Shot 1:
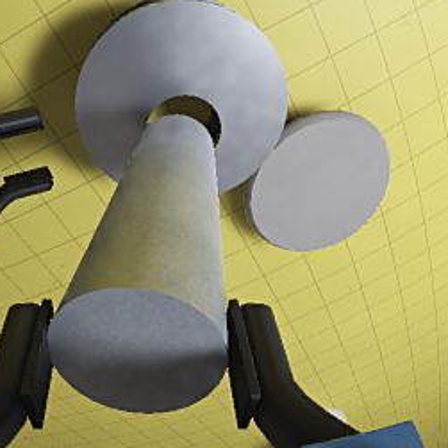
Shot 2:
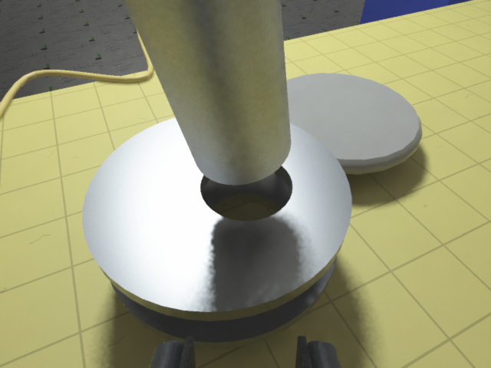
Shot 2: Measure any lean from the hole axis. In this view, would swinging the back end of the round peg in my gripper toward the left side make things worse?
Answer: Yes

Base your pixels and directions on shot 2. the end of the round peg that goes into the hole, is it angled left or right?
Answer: right

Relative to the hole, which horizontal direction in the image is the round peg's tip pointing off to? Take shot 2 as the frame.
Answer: Right

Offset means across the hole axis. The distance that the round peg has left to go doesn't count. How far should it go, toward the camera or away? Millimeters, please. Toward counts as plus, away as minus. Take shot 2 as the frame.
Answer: -5.3 mm

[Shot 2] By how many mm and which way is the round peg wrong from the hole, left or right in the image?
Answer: 1.4 mm left

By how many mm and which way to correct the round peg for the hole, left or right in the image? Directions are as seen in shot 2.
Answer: 1.4 mm right

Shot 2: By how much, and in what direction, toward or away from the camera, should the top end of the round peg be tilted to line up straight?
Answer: 7° away from the camera

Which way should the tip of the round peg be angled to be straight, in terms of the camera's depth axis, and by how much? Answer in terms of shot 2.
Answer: Toward the camera, 7°

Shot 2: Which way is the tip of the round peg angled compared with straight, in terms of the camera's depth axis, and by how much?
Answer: Away from the camera, 7°
